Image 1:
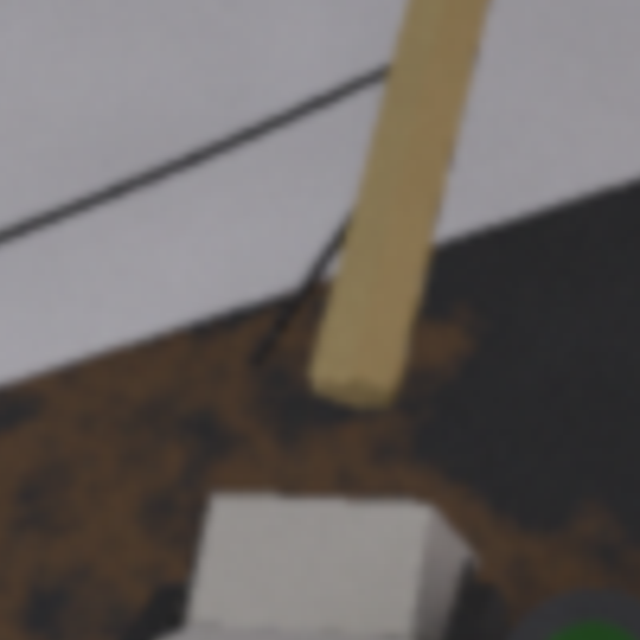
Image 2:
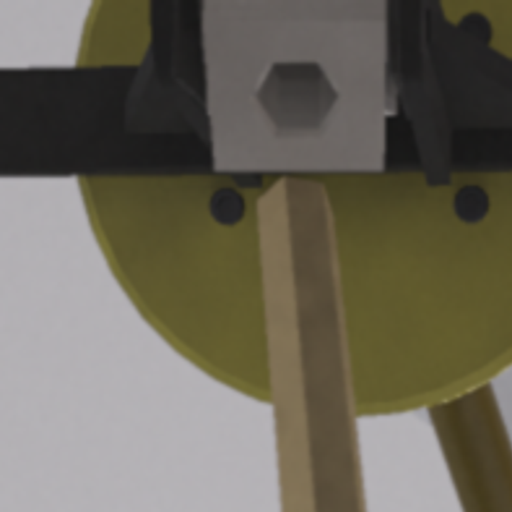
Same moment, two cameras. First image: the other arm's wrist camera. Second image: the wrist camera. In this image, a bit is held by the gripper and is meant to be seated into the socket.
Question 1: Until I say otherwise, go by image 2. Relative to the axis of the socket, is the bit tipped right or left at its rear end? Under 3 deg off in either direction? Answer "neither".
right
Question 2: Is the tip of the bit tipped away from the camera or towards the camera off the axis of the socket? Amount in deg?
towards, 2 deg
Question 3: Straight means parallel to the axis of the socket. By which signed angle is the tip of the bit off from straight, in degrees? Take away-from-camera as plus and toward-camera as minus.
-2°
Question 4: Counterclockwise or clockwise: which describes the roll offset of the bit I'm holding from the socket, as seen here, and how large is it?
Clockwise, 16°.
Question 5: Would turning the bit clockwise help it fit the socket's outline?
No.
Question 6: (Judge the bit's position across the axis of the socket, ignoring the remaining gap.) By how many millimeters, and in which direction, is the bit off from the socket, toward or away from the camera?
4.9 mm away from the camera
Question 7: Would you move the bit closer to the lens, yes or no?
Yes
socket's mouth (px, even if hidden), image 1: (351, 528)
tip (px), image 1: (351, 394)
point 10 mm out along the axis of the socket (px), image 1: (370, 413)
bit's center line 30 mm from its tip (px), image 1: (432, 69)
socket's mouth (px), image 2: (296, 99)
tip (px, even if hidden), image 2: (294, 205)
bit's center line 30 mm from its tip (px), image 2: (316, 430)
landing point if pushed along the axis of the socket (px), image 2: (297, 144)
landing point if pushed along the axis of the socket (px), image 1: (331, 511)
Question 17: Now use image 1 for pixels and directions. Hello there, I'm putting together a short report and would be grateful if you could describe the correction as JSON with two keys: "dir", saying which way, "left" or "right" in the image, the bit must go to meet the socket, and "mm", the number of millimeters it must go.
{"dir": "right", "mm": 1.7}
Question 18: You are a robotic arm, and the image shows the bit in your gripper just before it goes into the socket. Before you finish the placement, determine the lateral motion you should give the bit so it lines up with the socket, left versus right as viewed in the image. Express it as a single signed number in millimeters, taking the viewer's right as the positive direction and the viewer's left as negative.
+1.7 mm
